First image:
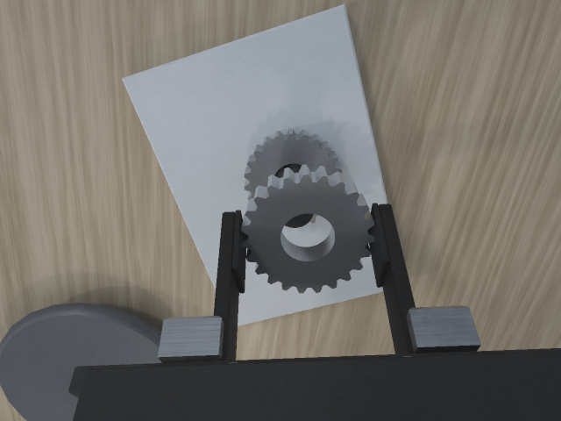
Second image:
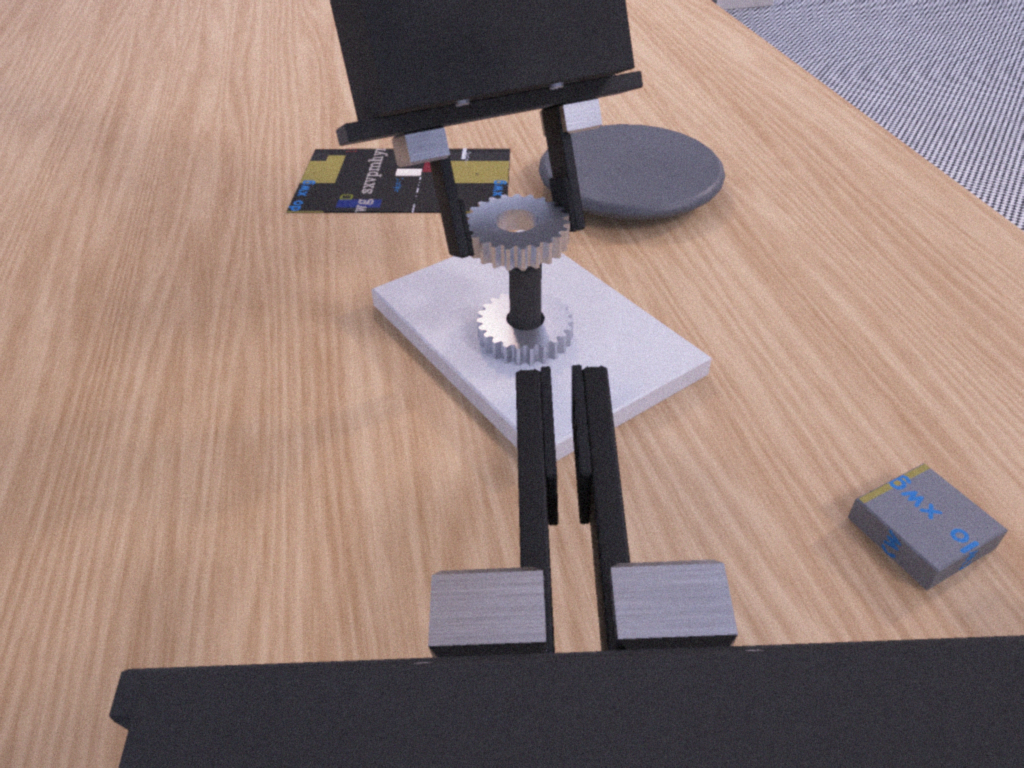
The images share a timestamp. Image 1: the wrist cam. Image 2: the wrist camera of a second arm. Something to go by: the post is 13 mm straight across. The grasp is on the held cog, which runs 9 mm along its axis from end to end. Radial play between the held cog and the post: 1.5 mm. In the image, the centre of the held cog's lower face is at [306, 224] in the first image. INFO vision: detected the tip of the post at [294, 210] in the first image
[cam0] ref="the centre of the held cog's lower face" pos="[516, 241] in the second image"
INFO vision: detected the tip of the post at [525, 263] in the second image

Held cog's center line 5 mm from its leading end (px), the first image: [307, 232]
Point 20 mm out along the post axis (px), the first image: [296, 239]
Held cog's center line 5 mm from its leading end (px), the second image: [516, 229]
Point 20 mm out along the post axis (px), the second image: [525, 218]
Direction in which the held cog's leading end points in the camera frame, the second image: [0.01, 0.75, 0.67]
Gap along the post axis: 1.09 cm
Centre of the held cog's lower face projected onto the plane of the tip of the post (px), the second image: [517, 265]
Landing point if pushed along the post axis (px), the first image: [304, 210]

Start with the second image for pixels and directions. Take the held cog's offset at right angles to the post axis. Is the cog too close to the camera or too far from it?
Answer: Too close

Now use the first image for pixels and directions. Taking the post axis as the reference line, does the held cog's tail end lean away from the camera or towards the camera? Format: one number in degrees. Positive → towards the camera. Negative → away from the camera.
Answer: 0
